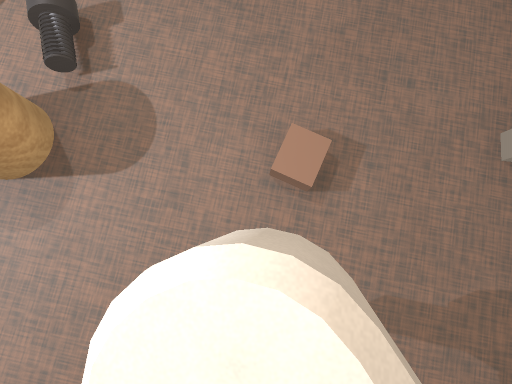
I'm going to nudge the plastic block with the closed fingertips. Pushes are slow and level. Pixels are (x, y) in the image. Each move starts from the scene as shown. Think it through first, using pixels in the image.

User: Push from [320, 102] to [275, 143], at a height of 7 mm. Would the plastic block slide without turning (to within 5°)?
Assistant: Center of mass: [299, 158]
Looking along the push, its line passes 19 mm right of the center of mass.
Pushing on the right turns it counterclockwise.
Answer: No.

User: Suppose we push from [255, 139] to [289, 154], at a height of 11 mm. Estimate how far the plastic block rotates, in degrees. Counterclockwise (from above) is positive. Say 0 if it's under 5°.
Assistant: Center of mass: [299, 158]
Looking along the push, its line passes 1 mm right of the center of mass.
That leaves almost no lever to turn it.
Answer: 0
